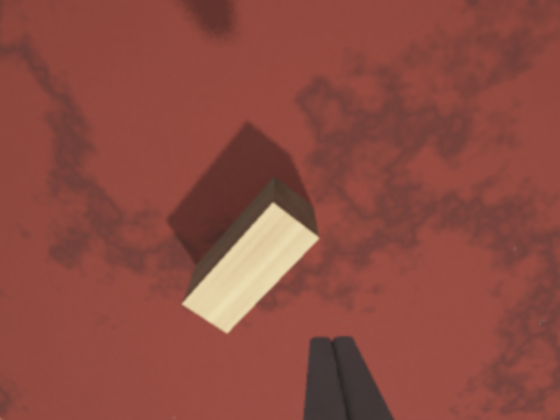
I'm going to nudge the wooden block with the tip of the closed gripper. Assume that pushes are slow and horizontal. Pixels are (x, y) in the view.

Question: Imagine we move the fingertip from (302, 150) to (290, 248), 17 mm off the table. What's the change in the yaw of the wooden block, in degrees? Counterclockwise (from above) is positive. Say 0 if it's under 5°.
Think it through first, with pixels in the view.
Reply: In the view, it goes mostly down.
The center of mass is at (251, 253).
The push's line passes right of the center of mass.
Pushing down, right of the center of mass, turns it clockwise.
Answer: -28
